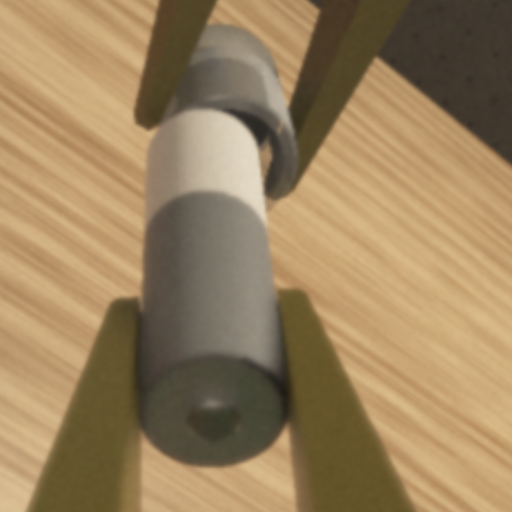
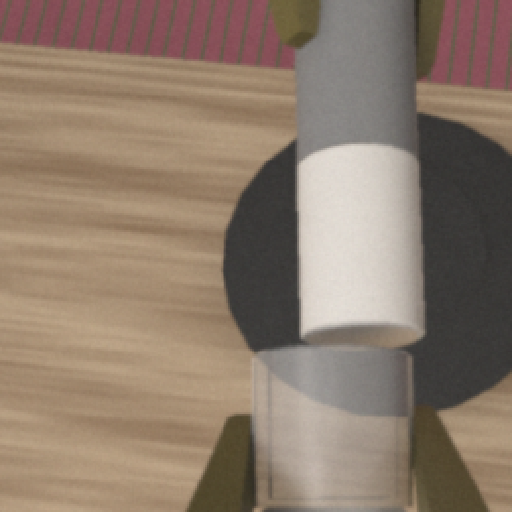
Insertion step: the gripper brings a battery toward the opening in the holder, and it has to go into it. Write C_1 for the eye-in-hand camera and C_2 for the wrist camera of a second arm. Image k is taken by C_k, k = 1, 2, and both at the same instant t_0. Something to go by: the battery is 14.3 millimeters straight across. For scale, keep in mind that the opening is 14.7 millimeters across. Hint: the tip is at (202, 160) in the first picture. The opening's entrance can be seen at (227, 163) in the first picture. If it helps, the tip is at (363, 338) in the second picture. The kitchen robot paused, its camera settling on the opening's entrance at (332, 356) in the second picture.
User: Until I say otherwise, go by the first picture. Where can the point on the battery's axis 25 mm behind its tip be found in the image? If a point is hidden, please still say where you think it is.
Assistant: (207, 268)

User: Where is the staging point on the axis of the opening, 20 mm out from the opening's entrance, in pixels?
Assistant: (236, 236)

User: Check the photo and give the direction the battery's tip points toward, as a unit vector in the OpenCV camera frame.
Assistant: [-0.04, -0.64, 0.77]

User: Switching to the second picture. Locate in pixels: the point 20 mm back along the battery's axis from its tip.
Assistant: (358, 171)

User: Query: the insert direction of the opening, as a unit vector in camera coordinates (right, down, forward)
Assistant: [0.01, 1.00, -0.04]

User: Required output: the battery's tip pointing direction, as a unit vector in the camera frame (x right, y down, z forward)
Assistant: [0.03, 0.99, -0.10]

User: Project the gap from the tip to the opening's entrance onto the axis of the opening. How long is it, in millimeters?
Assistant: 2.2 mm

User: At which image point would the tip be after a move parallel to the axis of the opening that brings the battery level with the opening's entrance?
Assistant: (363, 356)

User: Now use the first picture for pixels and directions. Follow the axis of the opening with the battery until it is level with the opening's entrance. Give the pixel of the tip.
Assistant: (201, 153)

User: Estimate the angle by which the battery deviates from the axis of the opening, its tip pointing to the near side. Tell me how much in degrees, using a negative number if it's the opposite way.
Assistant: +3

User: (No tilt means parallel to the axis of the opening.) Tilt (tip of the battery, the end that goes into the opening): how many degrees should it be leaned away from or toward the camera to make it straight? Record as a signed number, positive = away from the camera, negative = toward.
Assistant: 3°

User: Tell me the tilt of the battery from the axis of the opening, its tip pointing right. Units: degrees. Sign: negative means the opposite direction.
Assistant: +1

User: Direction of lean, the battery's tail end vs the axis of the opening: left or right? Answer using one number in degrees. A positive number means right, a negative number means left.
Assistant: -1

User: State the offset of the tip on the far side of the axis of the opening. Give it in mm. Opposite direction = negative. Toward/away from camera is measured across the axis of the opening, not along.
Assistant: -1.8

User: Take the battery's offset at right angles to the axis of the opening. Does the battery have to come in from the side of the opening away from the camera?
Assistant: No

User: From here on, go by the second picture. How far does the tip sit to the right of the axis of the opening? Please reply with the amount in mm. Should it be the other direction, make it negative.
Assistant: +3.6

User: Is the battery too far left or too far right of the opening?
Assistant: right
